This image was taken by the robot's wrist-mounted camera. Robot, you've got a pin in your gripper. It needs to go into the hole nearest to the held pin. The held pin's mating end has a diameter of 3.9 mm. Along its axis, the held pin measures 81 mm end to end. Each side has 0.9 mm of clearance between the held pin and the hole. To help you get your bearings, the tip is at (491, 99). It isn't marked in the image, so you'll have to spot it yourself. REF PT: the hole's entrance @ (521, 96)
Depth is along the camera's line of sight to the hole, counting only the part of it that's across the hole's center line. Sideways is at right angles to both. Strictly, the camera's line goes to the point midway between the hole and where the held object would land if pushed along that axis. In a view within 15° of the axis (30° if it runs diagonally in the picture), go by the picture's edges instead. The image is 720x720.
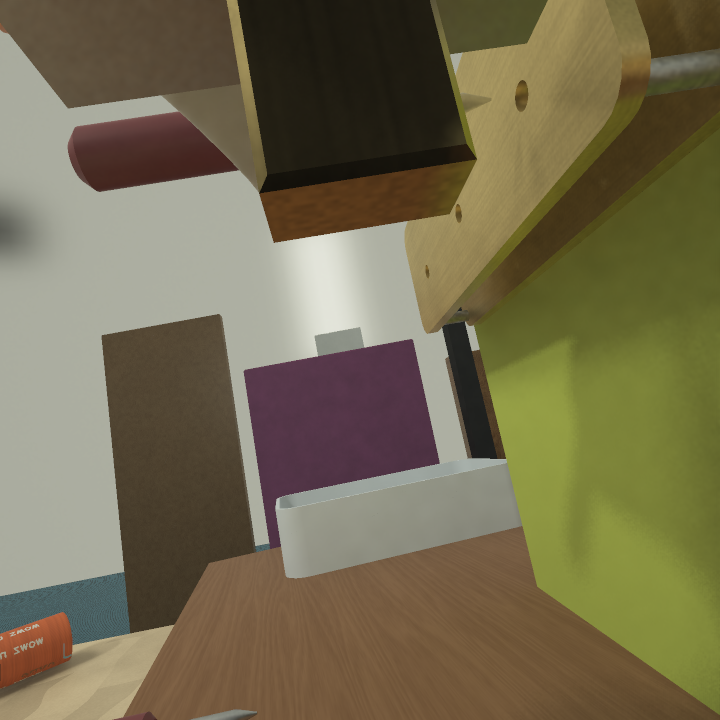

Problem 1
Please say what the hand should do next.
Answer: It's lined up and straight, so slide it straight in.

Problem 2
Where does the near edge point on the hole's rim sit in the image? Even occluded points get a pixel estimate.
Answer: (528, 95)

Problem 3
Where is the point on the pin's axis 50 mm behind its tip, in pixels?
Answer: (241, 136)

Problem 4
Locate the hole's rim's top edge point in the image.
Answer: (521, 80)

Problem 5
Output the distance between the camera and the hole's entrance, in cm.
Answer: 11.3 cm

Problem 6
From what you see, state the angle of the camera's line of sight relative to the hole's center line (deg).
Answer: 64°

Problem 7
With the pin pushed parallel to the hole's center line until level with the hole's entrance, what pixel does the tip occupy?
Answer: (520, 94)

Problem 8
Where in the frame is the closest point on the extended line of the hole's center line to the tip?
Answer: (491, 100)
